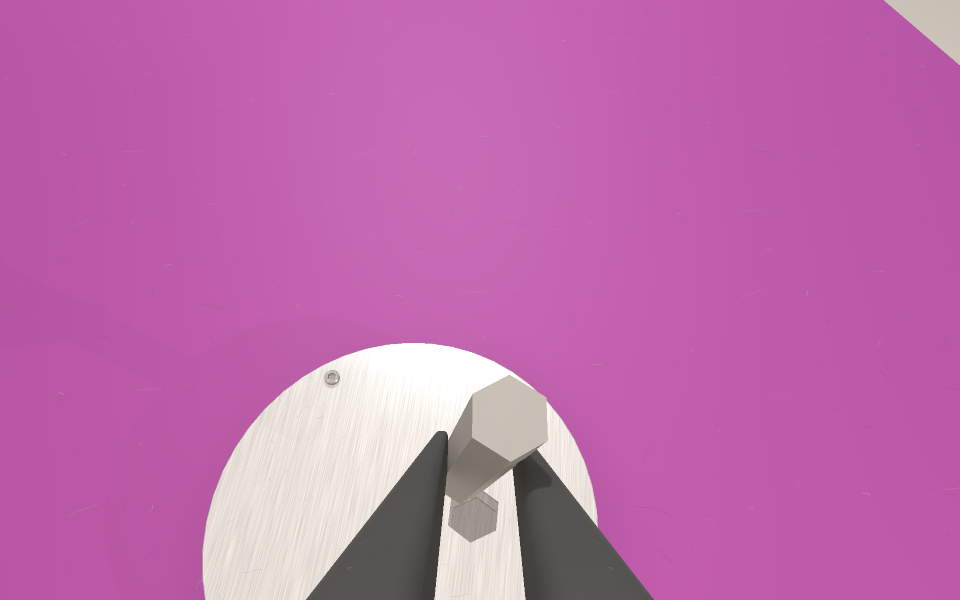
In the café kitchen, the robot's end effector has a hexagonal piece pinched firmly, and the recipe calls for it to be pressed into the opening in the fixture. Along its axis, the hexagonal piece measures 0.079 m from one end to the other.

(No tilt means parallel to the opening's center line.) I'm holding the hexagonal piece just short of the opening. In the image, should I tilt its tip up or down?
Down
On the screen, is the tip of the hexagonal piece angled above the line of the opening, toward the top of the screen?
Yes
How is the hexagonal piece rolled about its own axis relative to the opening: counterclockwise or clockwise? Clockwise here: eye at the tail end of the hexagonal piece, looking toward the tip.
Counterclockwise
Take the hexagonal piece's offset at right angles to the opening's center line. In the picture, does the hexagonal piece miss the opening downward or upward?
It misses upward in the picture.
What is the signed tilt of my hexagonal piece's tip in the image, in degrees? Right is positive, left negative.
-9°
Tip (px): (460,475)
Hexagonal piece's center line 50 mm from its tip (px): (486,445)
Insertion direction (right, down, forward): [0.00, 0.52, 0.85]
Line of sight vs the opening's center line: 12 degrees
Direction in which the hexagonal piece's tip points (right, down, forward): [-0.15, 0.40, 0.90]
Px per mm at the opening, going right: 2.8
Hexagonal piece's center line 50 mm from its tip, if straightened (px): (455,418)
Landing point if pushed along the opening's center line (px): (463,503)
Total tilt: 11 degrees
